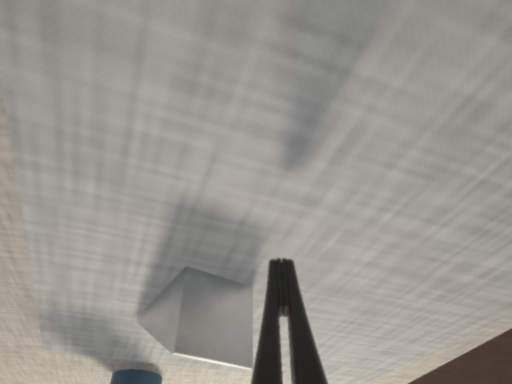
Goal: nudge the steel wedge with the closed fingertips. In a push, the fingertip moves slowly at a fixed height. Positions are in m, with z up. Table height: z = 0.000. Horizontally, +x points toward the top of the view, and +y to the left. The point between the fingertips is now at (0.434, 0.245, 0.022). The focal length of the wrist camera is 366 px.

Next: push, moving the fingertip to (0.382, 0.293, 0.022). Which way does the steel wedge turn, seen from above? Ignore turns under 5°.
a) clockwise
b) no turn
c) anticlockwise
c
